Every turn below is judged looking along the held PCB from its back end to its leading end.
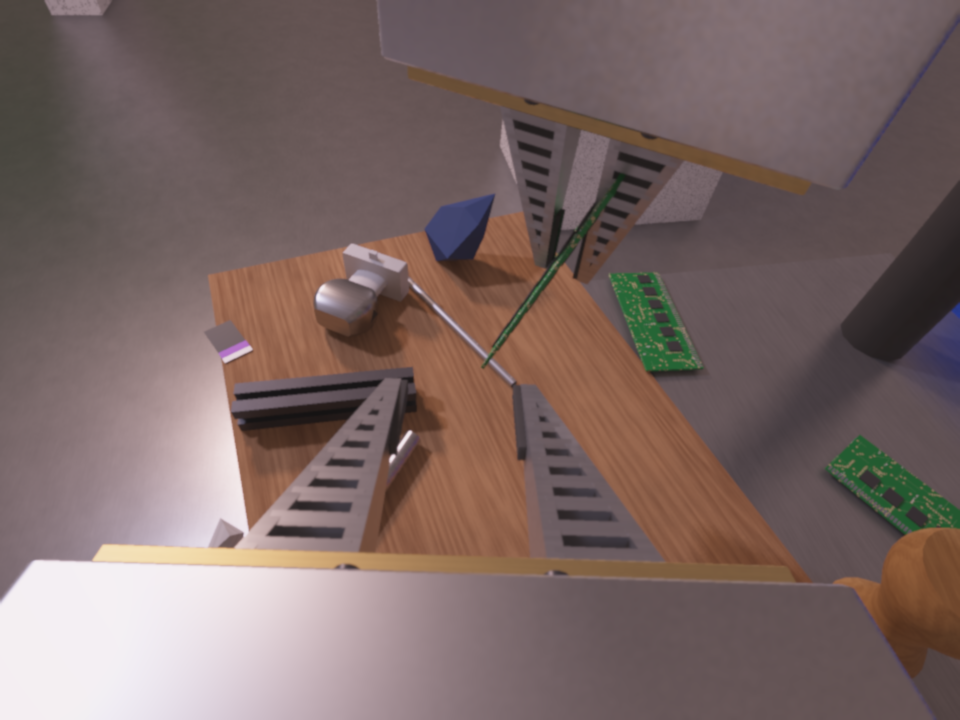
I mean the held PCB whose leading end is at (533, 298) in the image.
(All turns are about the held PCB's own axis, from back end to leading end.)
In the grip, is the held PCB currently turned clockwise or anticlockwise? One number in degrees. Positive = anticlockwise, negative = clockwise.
19
